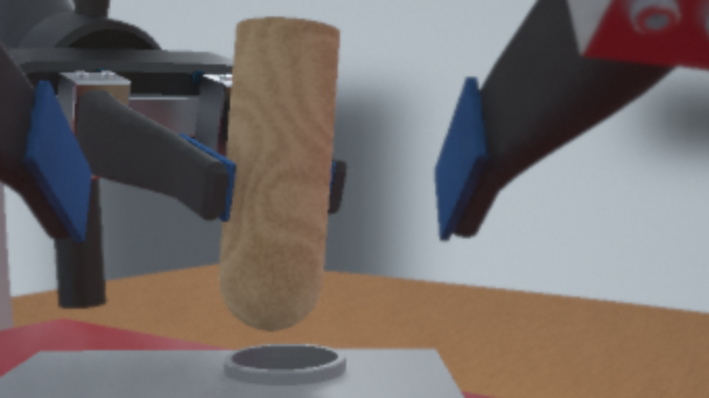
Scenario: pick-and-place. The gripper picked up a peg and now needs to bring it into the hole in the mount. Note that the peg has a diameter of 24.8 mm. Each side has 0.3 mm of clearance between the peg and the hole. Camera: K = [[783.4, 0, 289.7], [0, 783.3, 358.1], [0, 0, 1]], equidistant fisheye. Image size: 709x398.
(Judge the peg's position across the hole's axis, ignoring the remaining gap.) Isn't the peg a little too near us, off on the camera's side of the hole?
No

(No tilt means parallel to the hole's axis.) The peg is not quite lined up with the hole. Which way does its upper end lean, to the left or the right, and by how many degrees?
To the right, 5°
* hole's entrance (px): (284, 356)
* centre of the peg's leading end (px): (267, 329)
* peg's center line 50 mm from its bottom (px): (281, 121)
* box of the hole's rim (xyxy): [230, 345, 337, 369]
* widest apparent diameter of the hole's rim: 107 px
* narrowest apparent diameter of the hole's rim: 25 px
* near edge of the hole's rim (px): (285, 369)
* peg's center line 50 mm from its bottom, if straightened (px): (263, 120)
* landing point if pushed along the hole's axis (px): (268, 351)
